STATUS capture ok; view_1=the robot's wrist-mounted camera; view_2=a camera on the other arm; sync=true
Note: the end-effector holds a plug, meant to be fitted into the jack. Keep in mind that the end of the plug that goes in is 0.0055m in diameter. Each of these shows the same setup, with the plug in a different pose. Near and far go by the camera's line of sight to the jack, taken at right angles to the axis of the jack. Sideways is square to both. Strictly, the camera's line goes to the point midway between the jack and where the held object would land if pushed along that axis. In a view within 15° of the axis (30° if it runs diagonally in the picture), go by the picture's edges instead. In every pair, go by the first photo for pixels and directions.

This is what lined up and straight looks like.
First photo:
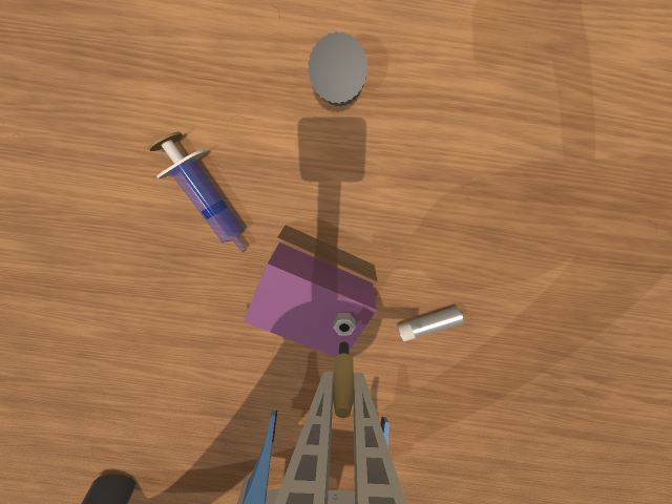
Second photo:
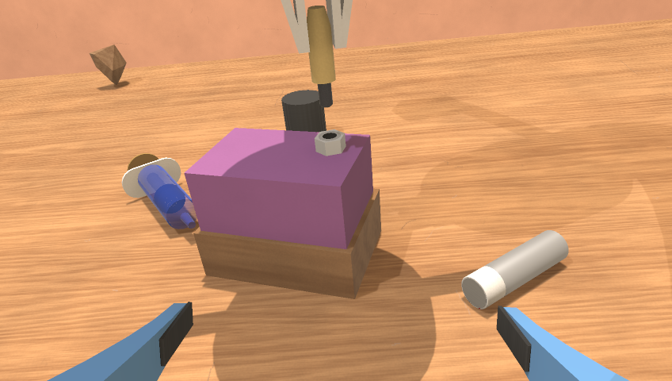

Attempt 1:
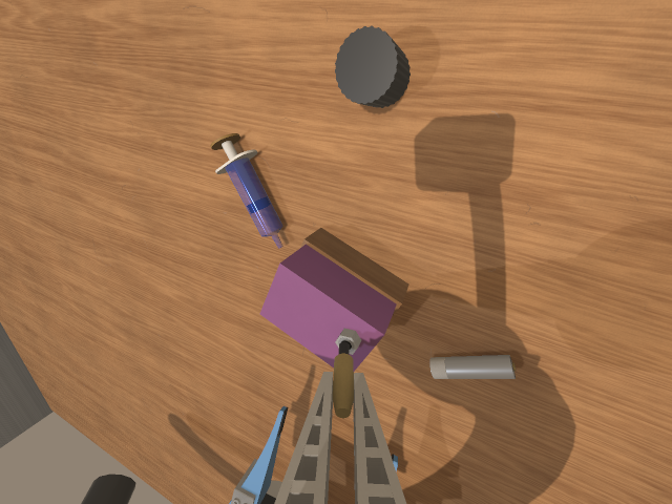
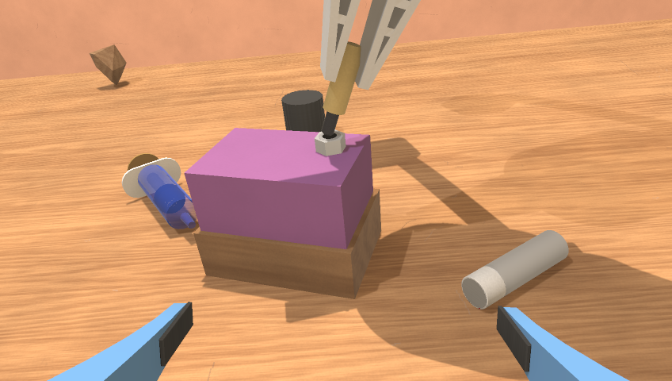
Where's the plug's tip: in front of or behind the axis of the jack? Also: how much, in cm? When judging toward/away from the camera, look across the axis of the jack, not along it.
0.03 cm in front
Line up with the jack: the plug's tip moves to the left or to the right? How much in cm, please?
0.12 cm right
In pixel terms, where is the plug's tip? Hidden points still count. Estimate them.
(344, 344)
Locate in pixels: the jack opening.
(346, 345)

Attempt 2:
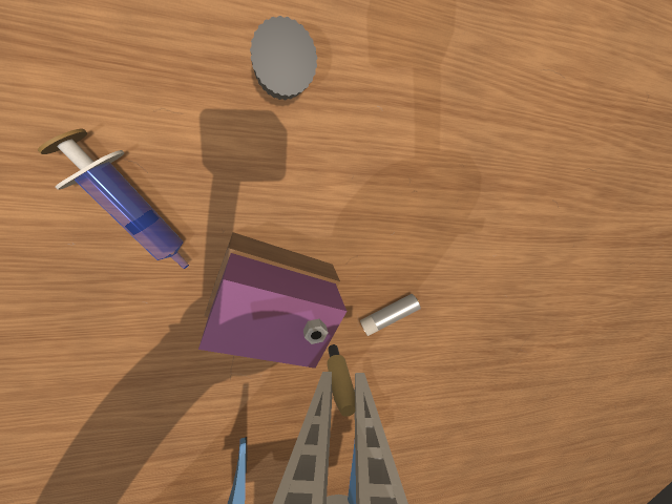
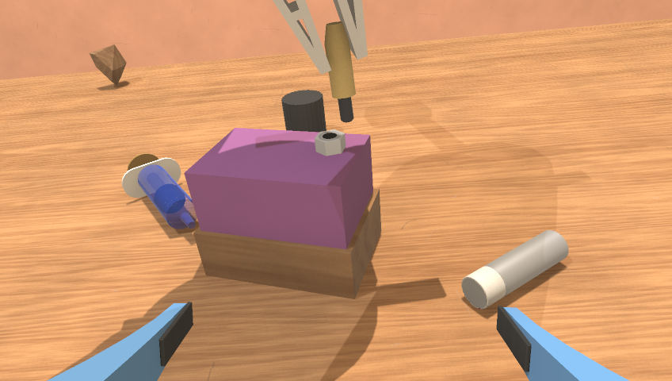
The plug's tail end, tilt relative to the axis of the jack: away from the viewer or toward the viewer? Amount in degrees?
5° toward
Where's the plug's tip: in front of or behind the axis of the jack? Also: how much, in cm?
0.49 cm behind
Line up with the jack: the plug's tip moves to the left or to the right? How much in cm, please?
0.70 cm left
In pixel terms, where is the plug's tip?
(332, 347)
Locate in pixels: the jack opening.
(316, 335)

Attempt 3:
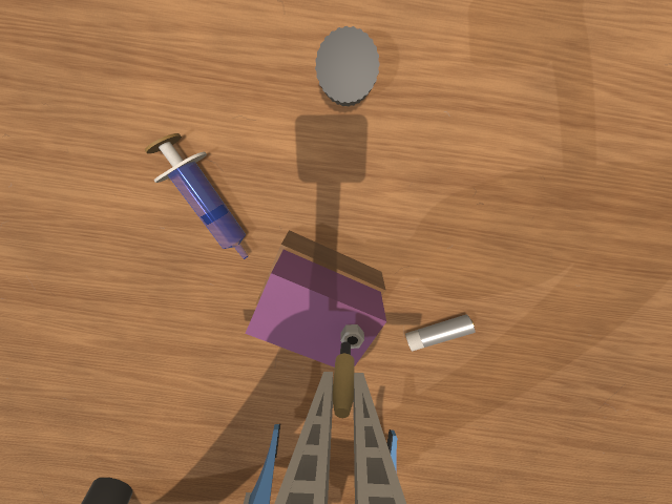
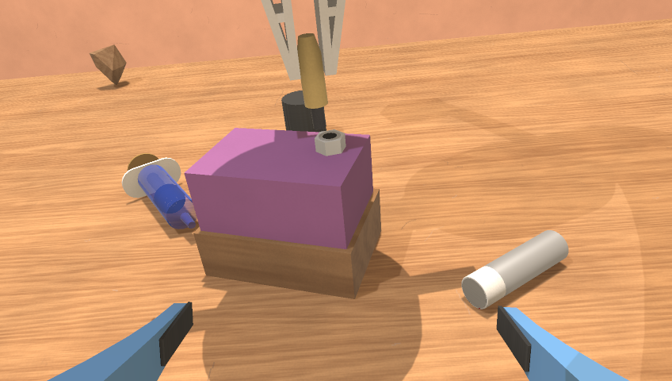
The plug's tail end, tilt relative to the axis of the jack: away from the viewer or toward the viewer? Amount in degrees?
0°
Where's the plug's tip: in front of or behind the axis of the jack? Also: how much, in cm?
0.06 cm in front
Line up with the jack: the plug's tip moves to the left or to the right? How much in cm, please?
0.36 cm right
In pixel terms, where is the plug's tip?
(345, 344)
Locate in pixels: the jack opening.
(352, 340)
